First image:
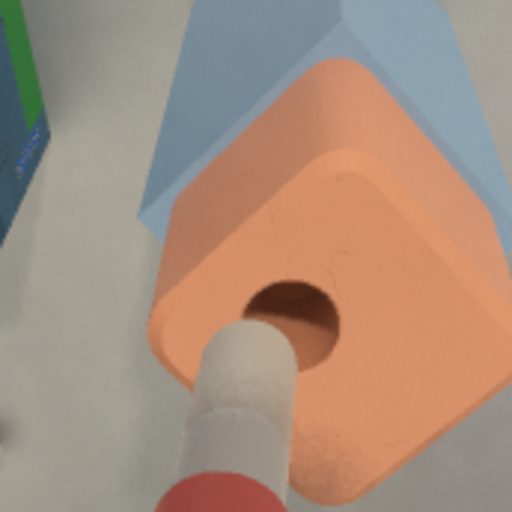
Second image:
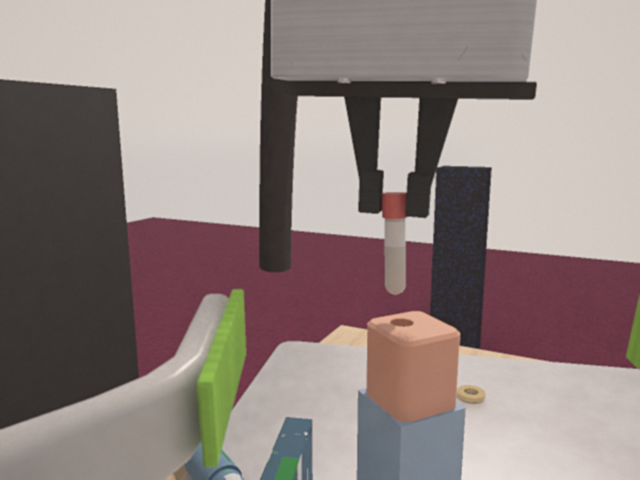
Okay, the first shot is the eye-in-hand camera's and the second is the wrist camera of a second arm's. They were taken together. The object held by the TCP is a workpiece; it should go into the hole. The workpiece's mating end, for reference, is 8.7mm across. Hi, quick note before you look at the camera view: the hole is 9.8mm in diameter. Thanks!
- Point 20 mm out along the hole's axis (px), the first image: (289, 425)
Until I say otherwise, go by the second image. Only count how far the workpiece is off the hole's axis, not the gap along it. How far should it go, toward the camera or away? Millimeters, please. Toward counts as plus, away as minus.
+3.5 mm
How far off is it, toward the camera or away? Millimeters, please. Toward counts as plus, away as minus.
-3.5 mm
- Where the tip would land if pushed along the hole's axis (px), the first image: (254, 299)
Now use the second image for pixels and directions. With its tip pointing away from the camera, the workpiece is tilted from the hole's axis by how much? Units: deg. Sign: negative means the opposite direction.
-2
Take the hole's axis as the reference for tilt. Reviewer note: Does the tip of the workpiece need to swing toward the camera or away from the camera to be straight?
The tip needs to swing 2° away from the camera.
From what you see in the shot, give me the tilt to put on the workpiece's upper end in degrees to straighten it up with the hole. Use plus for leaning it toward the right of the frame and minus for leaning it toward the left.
2°
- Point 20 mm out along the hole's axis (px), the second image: (403, 276)
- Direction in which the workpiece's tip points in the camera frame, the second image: [0.03, 0.99, 0.17]
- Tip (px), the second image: (395, 293)
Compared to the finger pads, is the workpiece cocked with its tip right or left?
Right
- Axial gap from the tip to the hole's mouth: 11.3 mm
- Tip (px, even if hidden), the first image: (251, 349)
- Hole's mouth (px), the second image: (401, 322)
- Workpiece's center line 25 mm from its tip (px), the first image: (230, 482)
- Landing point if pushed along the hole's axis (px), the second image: (394, 318)
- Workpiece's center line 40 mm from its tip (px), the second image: (394, 200)
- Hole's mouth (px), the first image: (290, 329)
